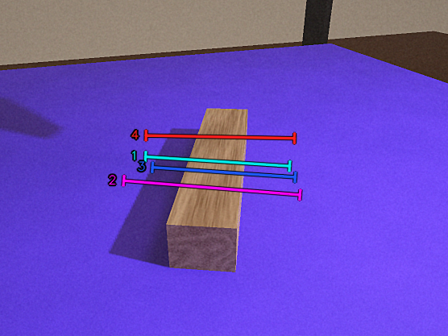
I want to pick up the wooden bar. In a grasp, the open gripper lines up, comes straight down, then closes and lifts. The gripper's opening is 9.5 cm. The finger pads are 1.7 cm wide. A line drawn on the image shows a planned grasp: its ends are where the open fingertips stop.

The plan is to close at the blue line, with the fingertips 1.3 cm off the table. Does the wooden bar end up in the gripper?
Yes.
